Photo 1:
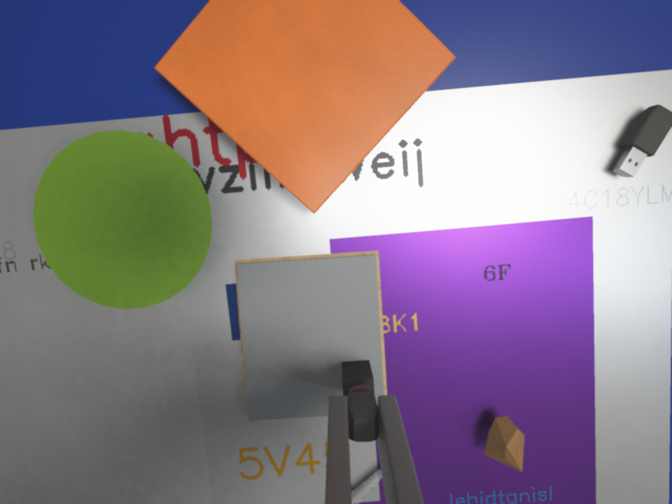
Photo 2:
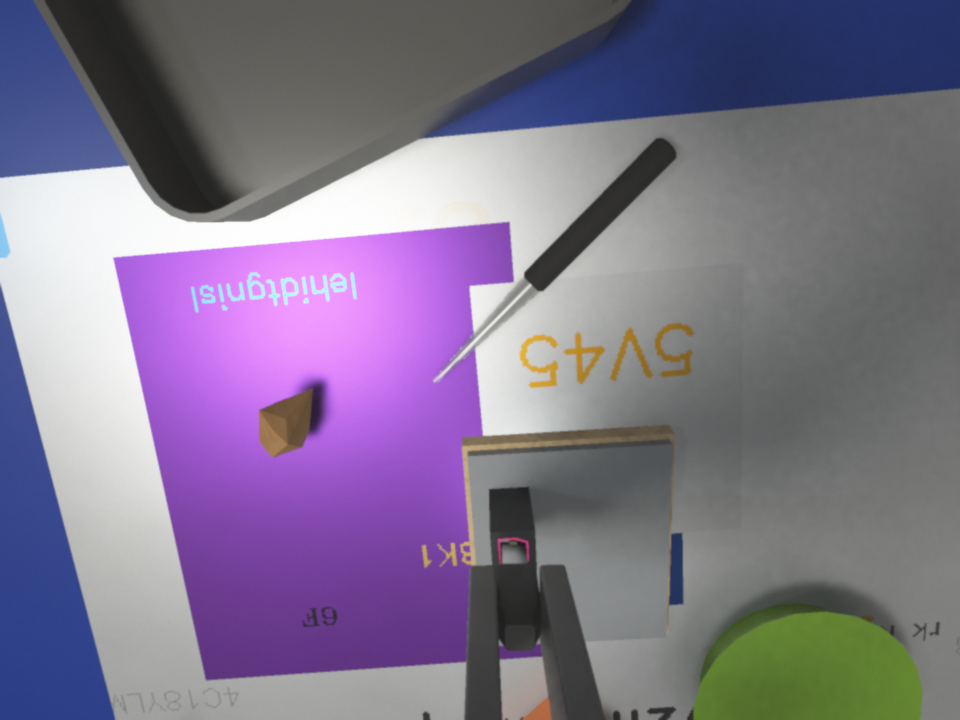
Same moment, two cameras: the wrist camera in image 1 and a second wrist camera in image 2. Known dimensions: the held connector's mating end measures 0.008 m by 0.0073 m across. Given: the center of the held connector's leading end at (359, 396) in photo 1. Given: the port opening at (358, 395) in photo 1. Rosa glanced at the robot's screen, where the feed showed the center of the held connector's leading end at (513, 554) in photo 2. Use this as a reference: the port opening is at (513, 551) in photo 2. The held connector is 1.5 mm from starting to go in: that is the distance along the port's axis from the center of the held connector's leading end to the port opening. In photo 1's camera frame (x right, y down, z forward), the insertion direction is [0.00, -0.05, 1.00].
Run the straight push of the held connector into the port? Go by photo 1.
No. Roll the held connector 3 degrees counterclockwise, as seen from its back end. Then push it straight in.
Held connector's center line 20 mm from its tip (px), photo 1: (361, 415)
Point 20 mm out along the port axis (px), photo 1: (361, 414)
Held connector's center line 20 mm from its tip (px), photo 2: (517, 600)
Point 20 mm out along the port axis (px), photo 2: (517, 595)
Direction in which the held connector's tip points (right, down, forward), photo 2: [0.01, -0.32, 0.95]
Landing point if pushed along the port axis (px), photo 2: (513, 551)
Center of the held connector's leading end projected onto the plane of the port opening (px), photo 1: (358, 395)
